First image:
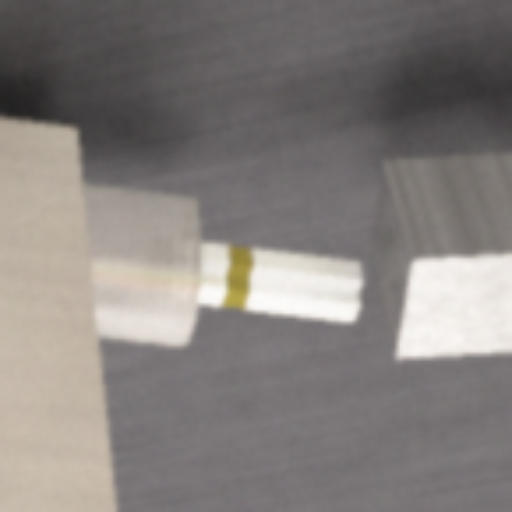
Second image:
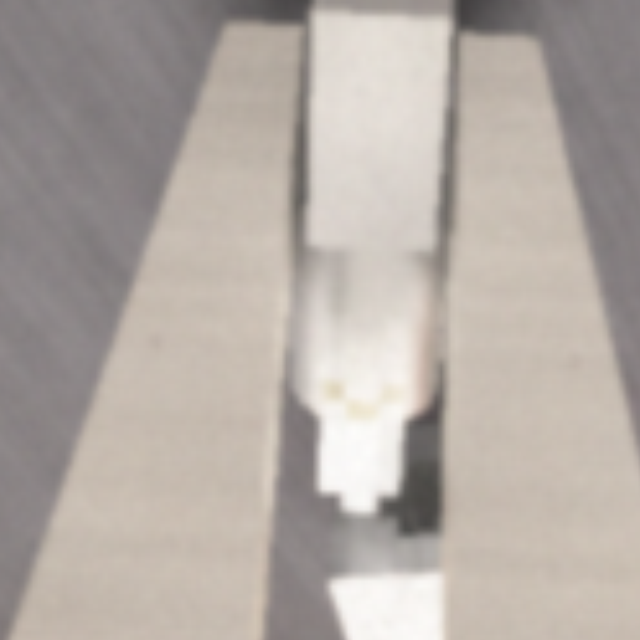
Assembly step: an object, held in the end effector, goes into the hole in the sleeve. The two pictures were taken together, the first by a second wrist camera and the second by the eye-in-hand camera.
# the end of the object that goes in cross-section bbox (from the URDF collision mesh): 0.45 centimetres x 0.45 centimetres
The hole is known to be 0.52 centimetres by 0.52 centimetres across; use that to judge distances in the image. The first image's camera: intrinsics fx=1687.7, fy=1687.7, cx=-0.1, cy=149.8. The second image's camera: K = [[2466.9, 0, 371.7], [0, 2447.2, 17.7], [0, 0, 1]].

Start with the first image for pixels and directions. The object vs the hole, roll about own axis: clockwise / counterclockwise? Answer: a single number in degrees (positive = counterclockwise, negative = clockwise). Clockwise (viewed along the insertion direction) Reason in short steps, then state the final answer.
Across its tip, its midline runs from (349, 270) to (357, 313)
Matched to the hole, that would run from (349, 270) to (357, 313)
So it's rolled about 0°
Final answer: 0
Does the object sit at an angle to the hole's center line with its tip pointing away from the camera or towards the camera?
Away
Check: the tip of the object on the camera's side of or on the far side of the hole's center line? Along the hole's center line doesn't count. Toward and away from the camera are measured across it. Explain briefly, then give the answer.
The first image: tip at (353, 291), hole at (389, 258)
The second image: tip at (359, 480), hole at (419, 498)
Let g be the gap along the axis, d the offset away from the first image's camera, and s the offset downward in the first image
s ≈ 2.3 mm
In the first image it looks 2.9 mm out along the axis: 0.98 g + 0.22 d = 2.9
In the second image it looks 1.9 mm out along the axis: 0.56 g + 0.69 d - 0.46 s = 1.9
Solving: g = 2.4 mm, d = 2.3 mm
Final answer: Far side
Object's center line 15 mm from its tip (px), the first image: (158, 267)
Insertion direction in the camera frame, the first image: [1.00, -0.06, 0.00]
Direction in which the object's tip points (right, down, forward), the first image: [0.99, 0.13, 0.07]
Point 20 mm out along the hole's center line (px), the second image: (366, 294)
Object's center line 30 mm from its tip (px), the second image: (377, 117)
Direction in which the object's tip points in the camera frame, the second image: [-0.03, 0.74, 0.67]
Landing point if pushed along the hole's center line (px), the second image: (365, 503)
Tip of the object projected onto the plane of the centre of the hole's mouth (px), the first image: (385, 289)
